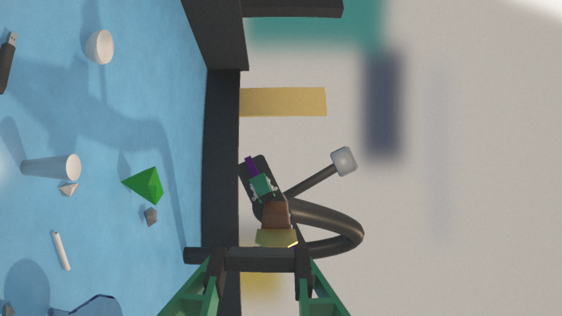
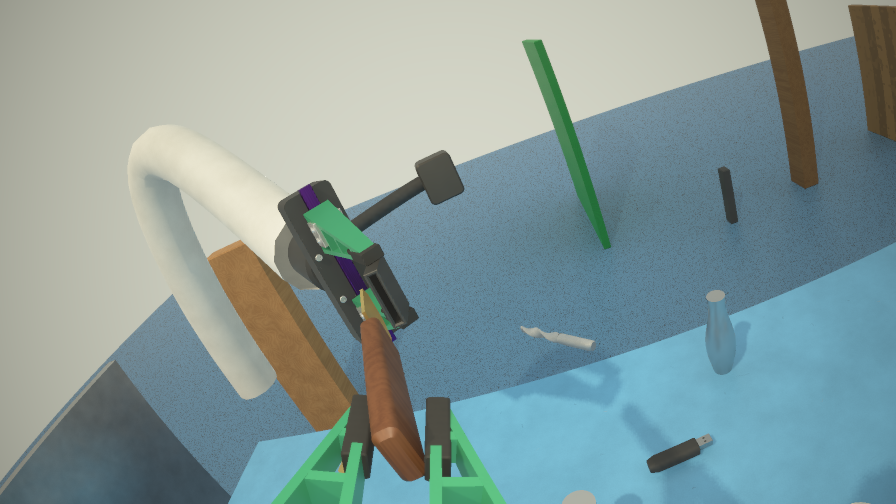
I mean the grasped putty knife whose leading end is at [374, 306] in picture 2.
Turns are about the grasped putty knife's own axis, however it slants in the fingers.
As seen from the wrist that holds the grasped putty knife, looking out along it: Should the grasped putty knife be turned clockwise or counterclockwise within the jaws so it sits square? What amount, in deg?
Clockwise, 26.6°
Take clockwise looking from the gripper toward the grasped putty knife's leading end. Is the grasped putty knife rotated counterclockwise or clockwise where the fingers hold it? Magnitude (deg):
Counterclockwise, 26.6°
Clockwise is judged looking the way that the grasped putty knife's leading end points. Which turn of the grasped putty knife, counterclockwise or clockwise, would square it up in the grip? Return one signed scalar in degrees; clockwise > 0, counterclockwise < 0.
26.6
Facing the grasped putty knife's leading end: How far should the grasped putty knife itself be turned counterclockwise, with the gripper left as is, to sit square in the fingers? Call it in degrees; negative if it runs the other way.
26.6
